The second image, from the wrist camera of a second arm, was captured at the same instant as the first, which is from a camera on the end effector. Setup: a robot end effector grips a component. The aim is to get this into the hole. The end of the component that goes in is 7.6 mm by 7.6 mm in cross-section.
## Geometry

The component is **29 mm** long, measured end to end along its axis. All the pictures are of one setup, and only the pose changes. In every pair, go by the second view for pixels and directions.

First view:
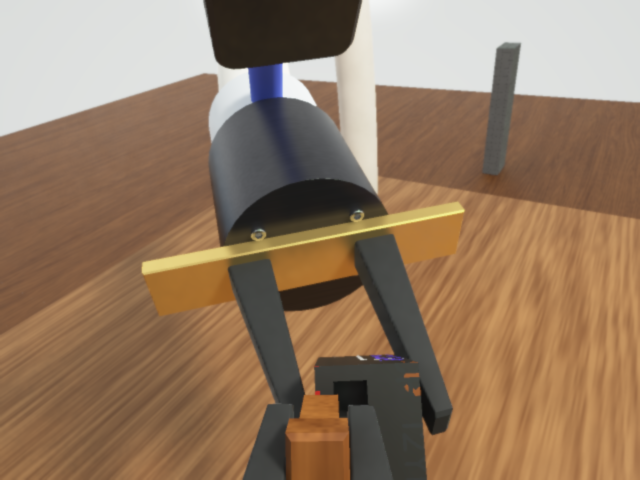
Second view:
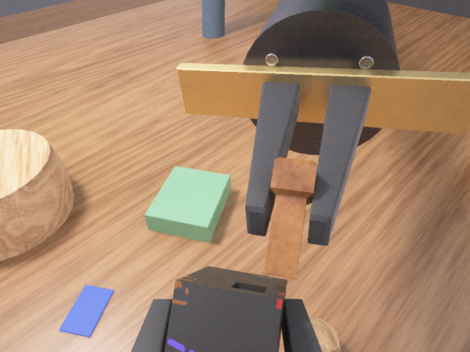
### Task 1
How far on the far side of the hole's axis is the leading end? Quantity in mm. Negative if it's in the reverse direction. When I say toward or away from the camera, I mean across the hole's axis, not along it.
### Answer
2
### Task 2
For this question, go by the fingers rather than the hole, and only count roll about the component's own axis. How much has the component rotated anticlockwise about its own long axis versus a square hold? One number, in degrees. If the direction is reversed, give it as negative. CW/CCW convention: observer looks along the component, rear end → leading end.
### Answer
2

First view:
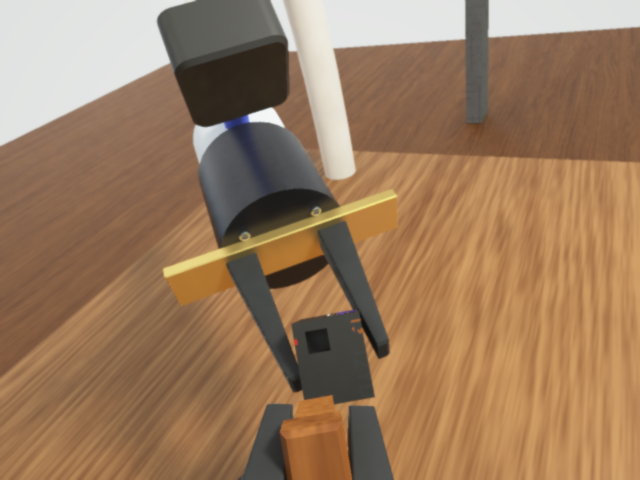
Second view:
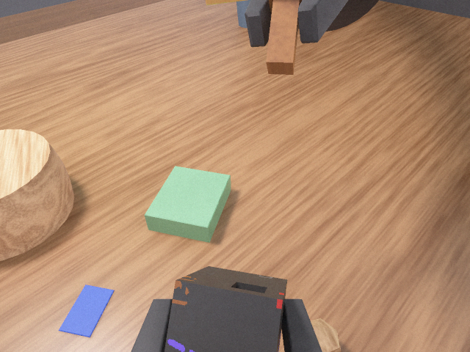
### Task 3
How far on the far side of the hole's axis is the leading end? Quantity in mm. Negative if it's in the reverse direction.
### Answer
12
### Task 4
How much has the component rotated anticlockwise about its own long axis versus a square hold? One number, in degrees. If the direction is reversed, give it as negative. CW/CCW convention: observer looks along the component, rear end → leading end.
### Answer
11

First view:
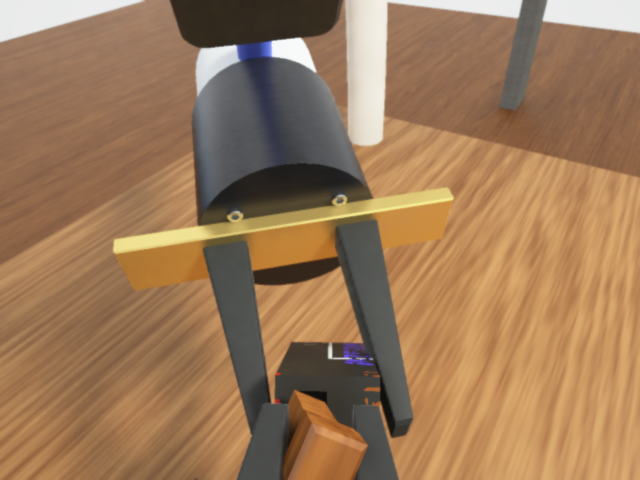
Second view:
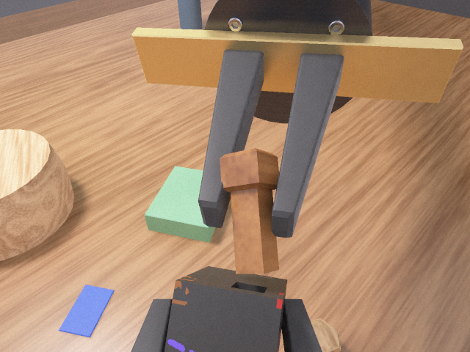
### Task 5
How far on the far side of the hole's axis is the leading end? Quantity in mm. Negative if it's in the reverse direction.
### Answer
0
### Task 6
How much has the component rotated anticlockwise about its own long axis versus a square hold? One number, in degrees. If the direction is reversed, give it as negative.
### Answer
-24

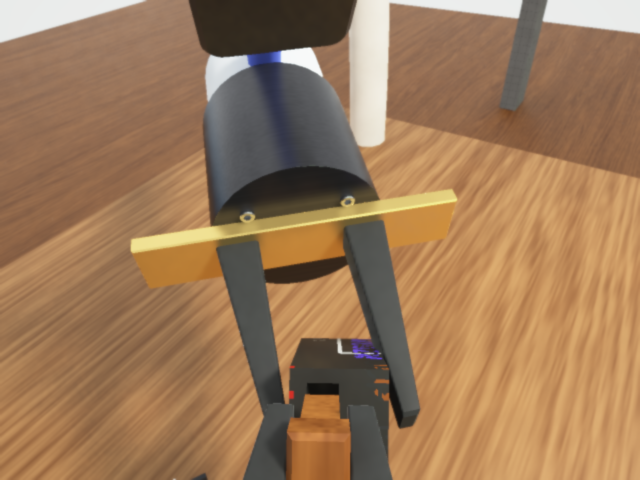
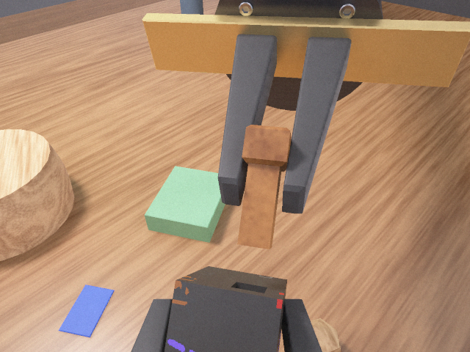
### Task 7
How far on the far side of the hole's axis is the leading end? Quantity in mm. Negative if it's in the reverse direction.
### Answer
0
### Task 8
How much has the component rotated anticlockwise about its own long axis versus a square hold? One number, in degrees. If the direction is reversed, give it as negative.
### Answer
0

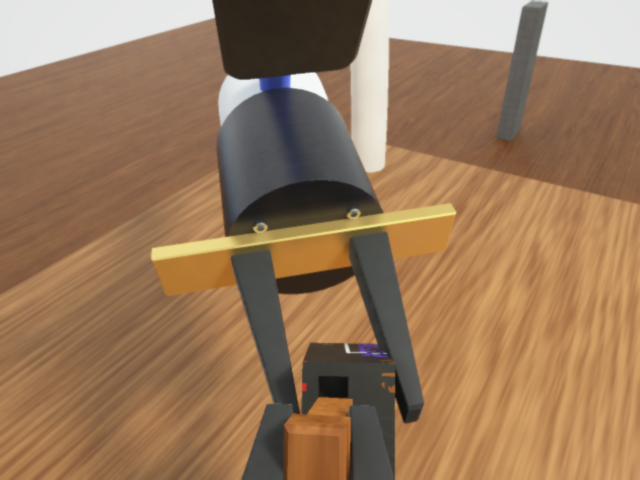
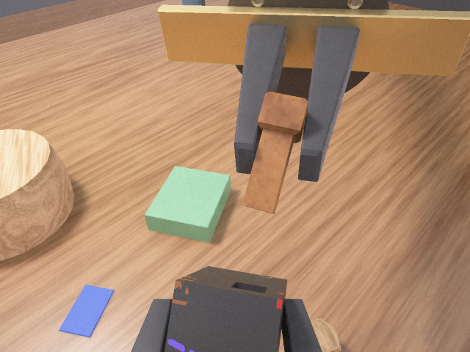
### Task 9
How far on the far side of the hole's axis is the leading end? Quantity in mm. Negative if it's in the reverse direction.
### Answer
1
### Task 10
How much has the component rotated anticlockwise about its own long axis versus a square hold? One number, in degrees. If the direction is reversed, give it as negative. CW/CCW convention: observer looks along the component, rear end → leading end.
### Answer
0
